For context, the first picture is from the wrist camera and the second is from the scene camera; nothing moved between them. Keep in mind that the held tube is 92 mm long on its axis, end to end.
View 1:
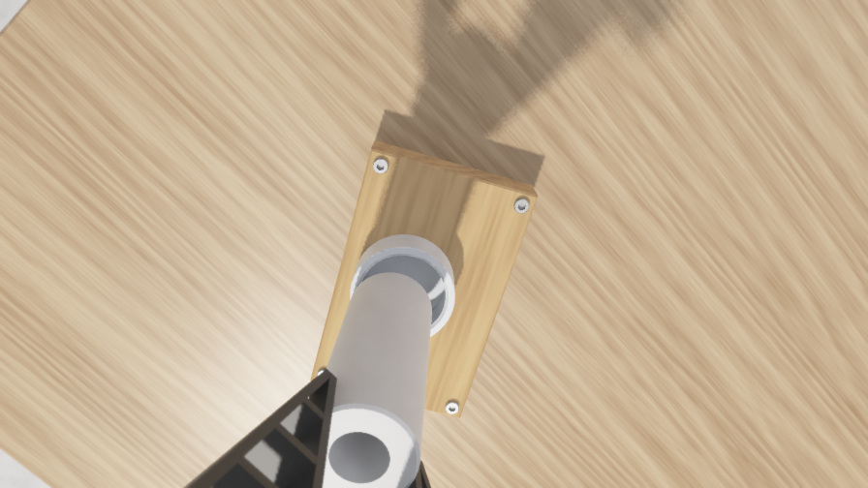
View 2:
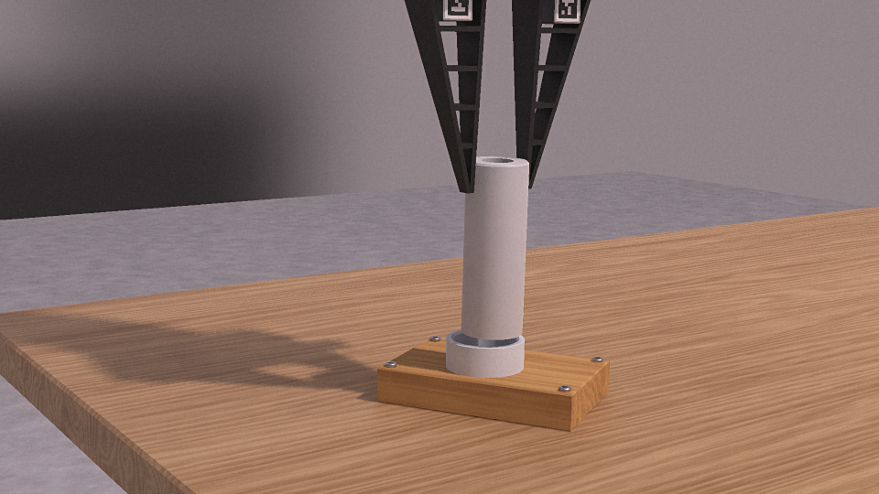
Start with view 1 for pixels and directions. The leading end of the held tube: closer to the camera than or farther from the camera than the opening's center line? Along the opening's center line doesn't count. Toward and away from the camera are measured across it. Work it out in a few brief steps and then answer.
View 1: leading end at (390, 310), opening at (402, 296)
View 2: leading end at (491, 330), opening at (485, 337)
Let g be the gap along the axis, d the offset away from view 1's camera, and s the offset to the right in view 1
s ≈ -4.0 mm
In view 1 it looks 5.9 mm out along the axis: 0.4 g + 0.92 d + 0.02 s = 5.9
In view 2 it looks 3.6 mm out along the axis: 0.97 g - 0.06 d + 0.25 s = 3.6
Solving: g = 5.0 mm, d = 4.3 mm
Answer: farther
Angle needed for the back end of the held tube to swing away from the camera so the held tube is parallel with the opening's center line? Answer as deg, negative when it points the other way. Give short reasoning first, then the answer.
If it were straight, the held tube would be seen about 25° from end-on
It's seen about 26° from end-on
Its back end leans 26 - 25 = 1° farther from the camera, so its leading end points closer to the camera
Answer: -1
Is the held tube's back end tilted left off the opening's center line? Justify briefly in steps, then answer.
Leading end at (390, 310)
50 mm back along its center line: (376, 376)
If it were straight, that would be at (381, 374)
The difference has a component of 4.8 px left
At about 3.07 px/mm, that's 4.8 / 3.07 = 1.6 mm
Its back end leans asin(1.6 / 50) = 2° that way, so its leading end points right
Answer: yes
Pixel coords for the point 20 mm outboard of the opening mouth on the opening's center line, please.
(400, 318)
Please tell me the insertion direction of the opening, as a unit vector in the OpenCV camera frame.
[0.00, -0.32, 0.95]
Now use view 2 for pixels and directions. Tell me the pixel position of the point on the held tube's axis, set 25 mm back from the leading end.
(493, 285)
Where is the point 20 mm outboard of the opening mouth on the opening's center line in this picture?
(486, 301)
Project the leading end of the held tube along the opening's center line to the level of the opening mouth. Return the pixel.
(491, 340)
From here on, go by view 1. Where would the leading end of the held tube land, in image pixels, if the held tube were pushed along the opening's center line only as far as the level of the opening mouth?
(391, 305)
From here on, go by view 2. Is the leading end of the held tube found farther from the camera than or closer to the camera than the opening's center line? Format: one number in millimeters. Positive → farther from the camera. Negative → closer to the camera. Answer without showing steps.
-4.9
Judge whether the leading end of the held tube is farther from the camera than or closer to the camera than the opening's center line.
closer
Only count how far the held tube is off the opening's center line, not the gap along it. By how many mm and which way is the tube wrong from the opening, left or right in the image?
3.4 mm right
